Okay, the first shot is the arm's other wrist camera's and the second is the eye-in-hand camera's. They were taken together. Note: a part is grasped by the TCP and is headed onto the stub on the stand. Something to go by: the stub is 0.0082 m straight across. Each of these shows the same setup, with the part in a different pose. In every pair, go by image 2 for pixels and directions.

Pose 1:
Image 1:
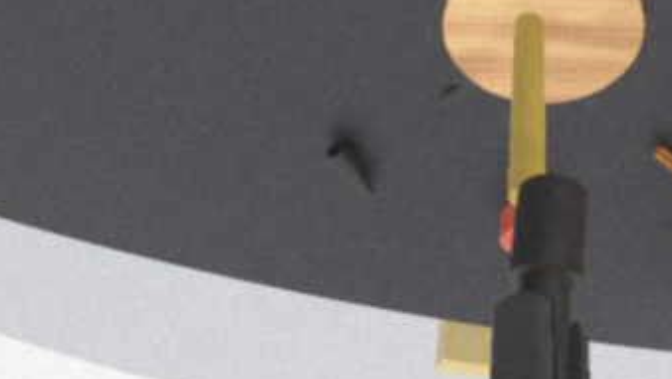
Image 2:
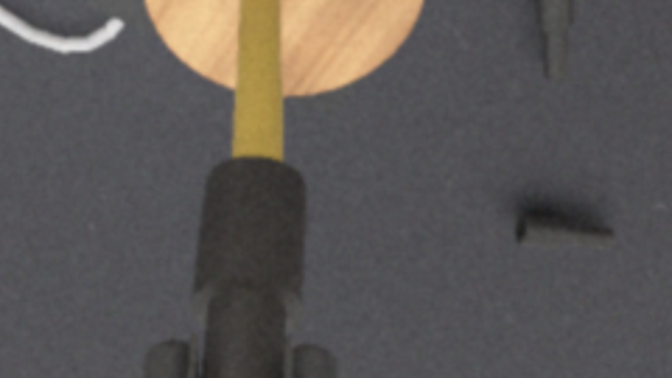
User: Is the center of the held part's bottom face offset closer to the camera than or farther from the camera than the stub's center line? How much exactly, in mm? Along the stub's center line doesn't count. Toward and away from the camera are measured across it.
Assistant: 6 mm closer

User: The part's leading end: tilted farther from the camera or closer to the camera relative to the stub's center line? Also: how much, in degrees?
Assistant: 4° closer

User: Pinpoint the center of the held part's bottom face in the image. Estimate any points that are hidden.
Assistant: (255, 188)

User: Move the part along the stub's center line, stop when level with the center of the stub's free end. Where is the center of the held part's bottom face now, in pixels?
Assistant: (255, 182)

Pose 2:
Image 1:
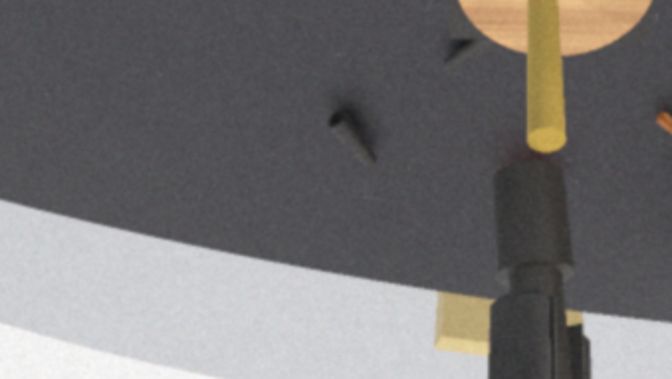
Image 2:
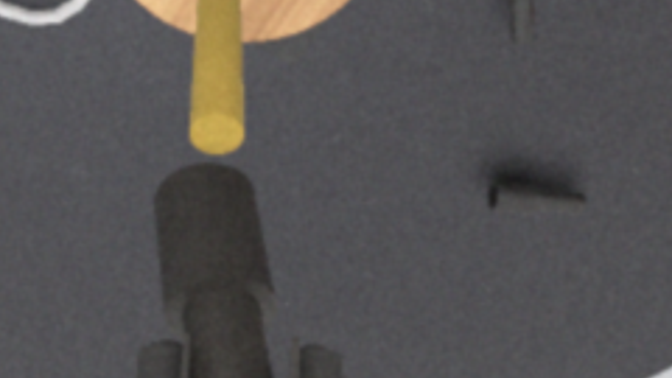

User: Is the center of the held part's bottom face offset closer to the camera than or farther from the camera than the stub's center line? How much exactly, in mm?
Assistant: 4 mm farther

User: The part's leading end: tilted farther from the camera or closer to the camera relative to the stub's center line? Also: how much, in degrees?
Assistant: 1° farther

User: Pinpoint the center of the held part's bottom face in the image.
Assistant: (204, 198)

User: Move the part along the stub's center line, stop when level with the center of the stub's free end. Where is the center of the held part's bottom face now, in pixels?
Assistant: (205, 151)
